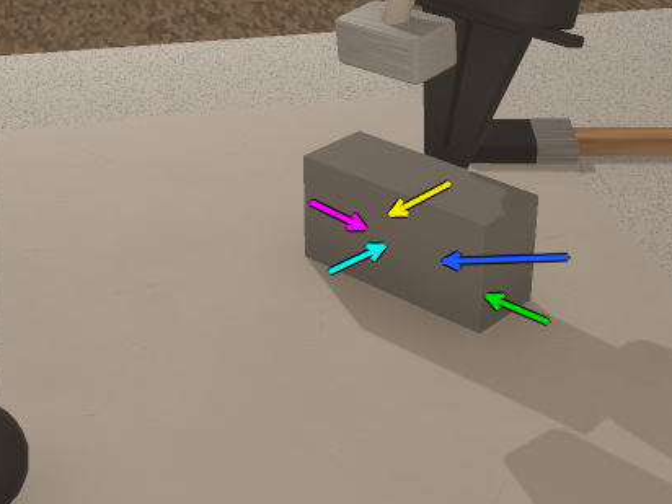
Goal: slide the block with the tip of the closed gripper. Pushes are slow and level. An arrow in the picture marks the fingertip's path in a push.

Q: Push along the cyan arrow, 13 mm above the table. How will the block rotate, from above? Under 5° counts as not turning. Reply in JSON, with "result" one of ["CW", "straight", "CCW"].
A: {"result": "CW"}
